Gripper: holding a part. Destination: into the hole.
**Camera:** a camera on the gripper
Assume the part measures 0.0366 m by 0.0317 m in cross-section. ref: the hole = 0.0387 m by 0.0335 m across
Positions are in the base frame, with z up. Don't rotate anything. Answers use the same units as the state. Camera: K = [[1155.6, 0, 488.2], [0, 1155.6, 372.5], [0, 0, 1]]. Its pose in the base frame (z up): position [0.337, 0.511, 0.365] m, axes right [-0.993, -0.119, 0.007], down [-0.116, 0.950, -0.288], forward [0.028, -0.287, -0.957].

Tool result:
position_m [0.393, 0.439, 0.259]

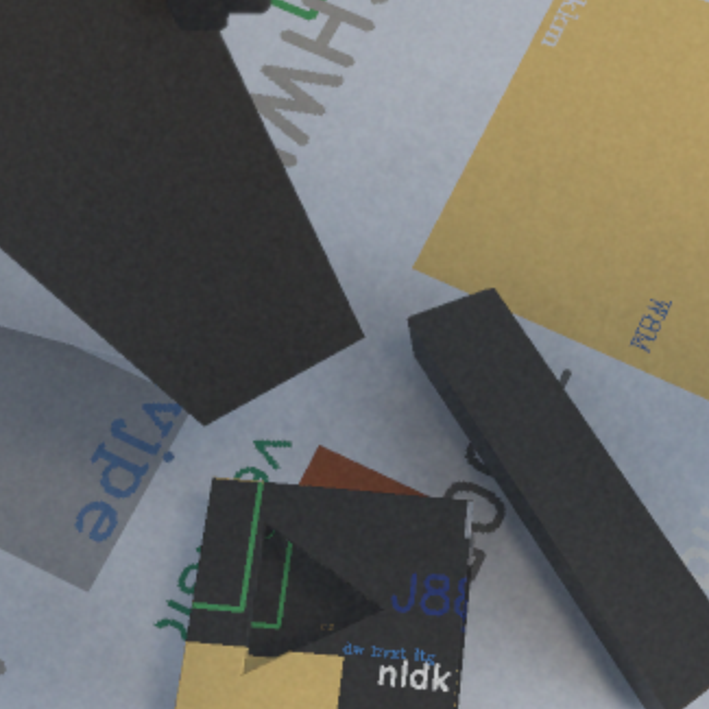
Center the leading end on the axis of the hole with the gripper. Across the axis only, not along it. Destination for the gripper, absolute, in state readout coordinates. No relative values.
[0.391, 0.483, 0.259]
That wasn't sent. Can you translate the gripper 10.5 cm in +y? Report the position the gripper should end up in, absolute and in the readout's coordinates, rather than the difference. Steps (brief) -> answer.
Now at [0.393, 0.439, 0.259]
Move by [0.000, 0.105, 0.000]
x: 0.393 + 0.000 = 0.393
y: 0.439 + 0.105 = 0.544
z: 0.259 + 0.000 = 0.259
So: [0.393, 0.544, 0.259]
